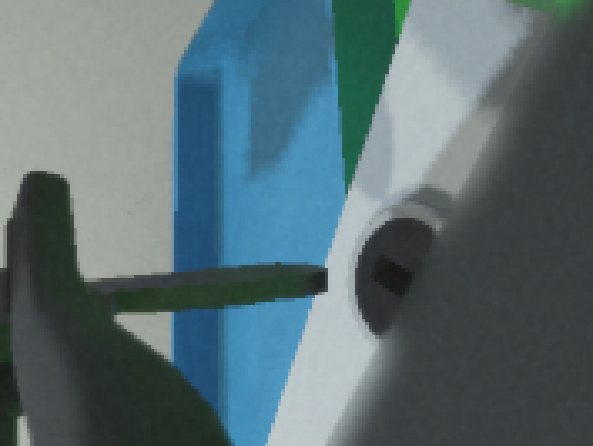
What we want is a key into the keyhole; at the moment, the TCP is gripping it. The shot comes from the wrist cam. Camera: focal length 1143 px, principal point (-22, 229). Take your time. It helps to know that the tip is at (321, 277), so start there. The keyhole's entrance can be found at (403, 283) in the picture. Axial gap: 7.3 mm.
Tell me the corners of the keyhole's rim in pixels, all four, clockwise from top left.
(379, 252), (438, 288), (428, 315), (370, 278)

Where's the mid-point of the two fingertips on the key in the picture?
(14, 272)

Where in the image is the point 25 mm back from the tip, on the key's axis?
(118, 298)

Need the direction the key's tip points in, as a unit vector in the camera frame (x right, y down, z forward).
[0.95, -0.07, 0.30]

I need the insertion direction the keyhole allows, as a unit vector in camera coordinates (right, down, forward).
[0.90, 0.03, 0.43]

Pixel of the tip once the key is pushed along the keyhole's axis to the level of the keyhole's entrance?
(370, 278)

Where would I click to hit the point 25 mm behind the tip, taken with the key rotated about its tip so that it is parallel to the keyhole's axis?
(134, 275)

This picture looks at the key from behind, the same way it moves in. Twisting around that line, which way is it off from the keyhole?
Counterclockwise.

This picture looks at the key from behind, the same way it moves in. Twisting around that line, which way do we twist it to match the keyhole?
Clockwise.

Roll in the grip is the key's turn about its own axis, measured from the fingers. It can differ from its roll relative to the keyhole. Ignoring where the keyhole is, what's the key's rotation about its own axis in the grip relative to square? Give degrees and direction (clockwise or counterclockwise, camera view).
25° counterclockwise

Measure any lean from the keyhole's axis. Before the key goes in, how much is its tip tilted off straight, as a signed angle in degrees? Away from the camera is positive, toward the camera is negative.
-8°

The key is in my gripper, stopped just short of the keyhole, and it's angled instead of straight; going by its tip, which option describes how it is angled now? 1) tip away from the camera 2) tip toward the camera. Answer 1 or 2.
2

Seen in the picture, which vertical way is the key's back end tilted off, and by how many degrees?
Down, 6°

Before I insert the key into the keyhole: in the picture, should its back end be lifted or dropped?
Lifted

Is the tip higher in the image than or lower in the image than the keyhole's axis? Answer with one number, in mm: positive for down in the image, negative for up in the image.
-0.5

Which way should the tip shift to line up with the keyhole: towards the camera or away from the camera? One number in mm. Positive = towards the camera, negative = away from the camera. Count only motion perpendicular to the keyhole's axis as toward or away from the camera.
4.9

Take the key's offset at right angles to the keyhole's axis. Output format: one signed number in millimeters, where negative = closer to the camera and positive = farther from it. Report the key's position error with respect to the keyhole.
4.9
